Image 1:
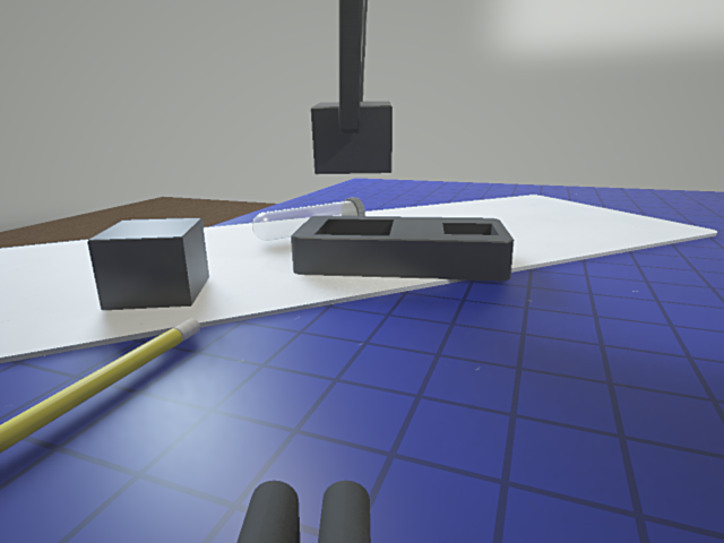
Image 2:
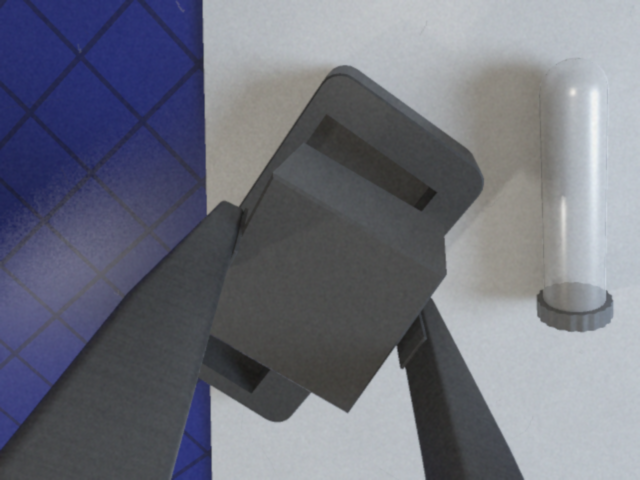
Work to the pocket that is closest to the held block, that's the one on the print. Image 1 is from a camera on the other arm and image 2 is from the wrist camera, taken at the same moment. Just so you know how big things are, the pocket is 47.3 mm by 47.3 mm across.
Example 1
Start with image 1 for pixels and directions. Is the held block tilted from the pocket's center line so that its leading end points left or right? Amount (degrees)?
Right, 1°
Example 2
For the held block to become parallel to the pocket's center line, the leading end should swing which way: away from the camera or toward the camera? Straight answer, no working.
Toward
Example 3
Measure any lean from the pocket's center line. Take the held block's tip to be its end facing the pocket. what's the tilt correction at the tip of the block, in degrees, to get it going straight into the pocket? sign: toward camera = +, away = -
+4°
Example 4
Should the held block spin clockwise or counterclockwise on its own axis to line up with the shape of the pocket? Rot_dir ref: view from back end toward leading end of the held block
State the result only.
Clockwise
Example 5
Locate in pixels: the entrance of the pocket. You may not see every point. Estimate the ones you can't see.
(356, 226)
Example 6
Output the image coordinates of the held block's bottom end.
(354, 166)
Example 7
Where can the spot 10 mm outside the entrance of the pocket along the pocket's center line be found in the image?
(356, 211)
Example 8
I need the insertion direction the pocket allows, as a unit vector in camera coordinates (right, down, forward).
[0.01, 0.95, 0.32]
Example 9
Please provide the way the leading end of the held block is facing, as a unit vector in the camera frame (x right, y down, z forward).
[0.02, 0.92, 0.39]
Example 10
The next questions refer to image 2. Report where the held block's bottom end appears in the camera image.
(335, 247)
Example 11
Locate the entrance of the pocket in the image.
(343, 206)
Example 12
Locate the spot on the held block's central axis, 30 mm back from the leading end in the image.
(317, 288)
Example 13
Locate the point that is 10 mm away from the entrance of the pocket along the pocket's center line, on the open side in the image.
(341, 215)
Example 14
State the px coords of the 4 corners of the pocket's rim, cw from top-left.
(326, 113), (437, 192), (358, 288), (253, 219)
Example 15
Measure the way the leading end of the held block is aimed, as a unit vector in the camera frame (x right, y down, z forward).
[0.17, -0.33, 0.93]
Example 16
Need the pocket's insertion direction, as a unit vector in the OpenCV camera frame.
[0.11, -0.38, 0.92]
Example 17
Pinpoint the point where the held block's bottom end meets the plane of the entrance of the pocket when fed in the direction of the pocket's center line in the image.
(344, 204)
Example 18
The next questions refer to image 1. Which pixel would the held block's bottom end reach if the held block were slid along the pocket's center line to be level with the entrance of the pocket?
(355, 226)
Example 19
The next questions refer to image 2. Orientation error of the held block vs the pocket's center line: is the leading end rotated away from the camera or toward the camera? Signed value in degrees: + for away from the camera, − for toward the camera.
2
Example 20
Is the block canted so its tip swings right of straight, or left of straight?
Right
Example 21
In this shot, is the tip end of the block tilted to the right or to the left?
It's tilted to the right.
